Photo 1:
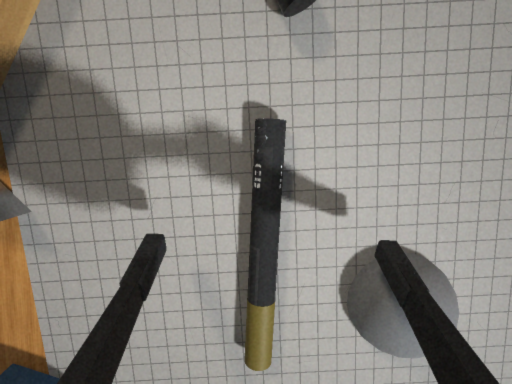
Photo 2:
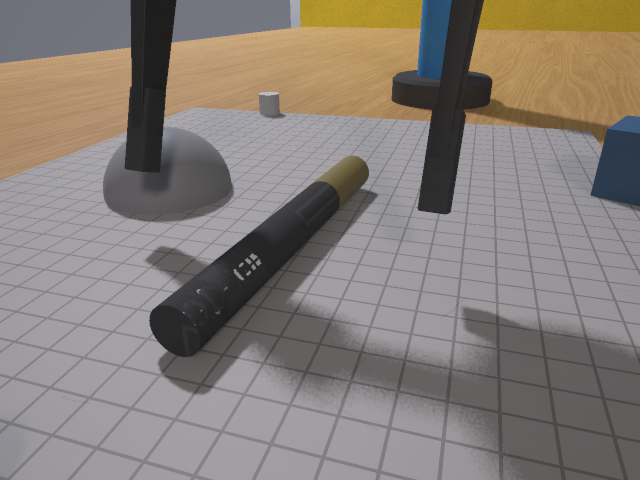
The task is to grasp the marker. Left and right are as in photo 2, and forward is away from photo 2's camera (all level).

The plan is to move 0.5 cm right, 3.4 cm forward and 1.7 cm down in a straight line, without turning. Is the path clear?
No
